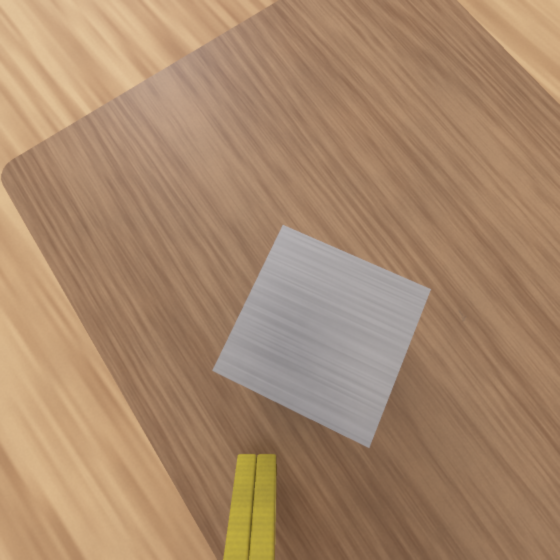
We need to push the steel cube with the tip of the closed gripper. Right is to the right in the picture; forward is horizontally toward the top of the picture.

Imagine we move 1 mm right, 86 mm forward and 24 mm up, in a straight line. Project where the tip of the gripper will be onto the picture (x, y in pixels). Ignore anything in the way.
(257, 177)

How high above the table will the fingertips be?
29 mm

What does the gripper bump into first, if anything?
The steel cube
